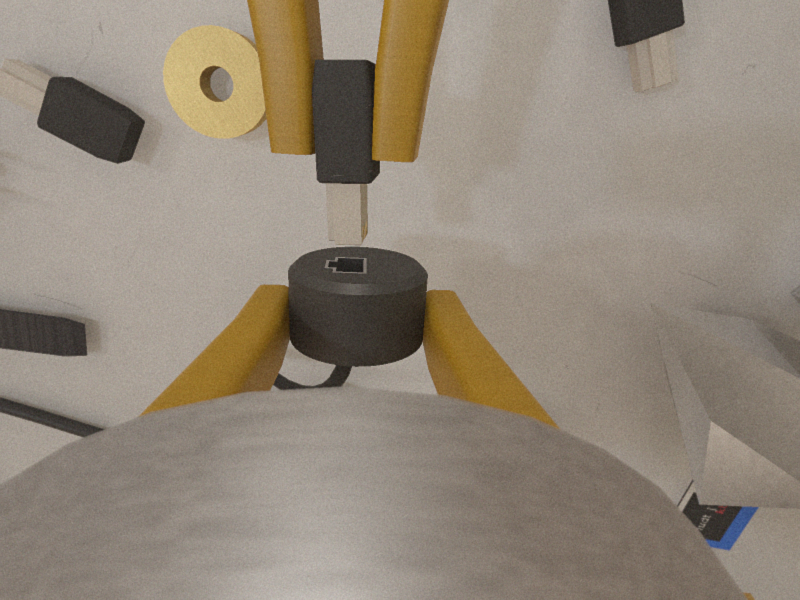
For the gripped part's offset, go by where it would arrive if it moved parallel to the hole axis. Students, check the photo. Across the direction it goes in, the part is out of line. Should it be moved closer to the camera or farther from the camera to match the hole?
Farther
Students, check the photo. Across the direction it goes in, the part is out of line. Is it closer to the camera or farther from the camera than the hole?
Closer
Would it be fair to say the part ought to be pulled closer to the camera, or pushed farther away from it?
pushed
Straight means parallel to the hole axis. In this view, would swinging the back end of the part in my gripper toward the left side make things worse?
Yes
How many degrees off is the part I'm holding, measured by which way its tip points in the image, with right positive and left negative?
3°
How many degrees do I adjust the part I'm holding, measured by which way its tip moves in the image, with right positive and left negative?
-3°
